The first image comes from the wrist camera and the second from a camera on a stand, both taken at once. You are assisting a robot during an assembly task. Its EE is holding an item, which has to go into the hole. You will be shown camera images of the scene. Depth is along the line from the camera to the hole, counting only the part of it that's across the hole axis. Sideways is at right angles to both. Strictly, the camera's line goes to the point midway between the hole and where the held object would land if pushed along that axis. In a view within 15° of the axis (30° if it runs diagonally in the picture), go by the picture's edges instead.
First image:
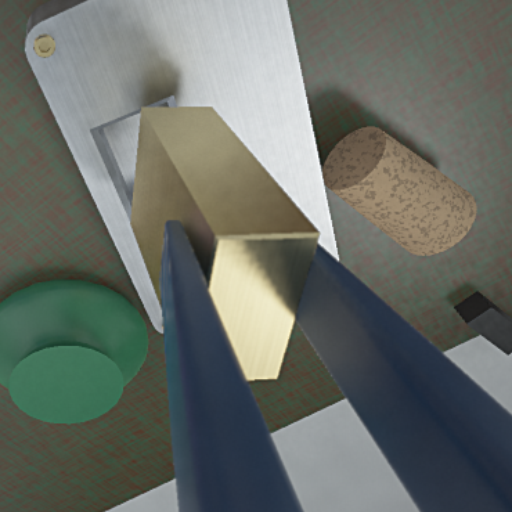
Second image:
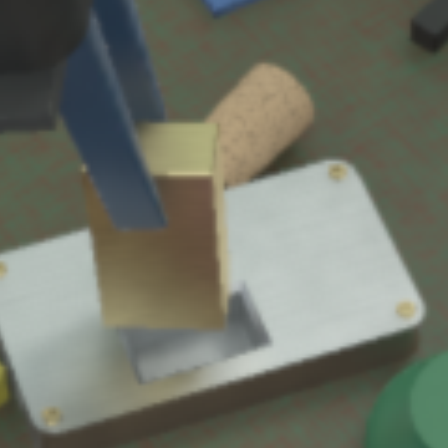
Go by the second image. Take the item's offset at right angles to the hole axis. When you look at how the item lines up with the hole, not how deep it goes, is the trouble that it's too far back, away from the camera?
Yes
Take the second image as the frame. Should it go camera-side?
Yes.
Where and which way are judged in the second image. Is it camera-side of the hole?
No.
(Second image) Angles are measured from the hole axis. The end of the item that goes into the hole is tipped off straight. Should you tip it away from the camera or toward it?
away
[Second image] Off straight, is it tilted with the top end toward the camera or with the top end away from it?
Top away
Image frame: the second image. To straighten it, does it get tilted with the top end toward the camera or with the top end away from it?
Top toward
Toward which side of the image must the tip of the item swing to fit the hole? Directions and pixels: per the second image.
Left
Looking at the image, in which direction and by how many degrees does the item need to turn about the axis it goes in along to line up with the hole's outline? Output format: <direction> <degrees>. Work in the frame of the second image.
counterclockwise 25
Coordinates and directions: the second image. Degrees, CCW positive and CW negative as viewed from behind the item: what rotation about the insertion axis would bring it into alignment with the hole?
25°
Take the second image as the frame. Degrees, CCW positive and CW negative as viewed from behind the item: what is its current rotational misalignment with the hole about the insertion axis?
-25°
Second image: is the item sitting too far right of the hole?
no
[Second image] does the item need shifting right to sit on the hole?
yes
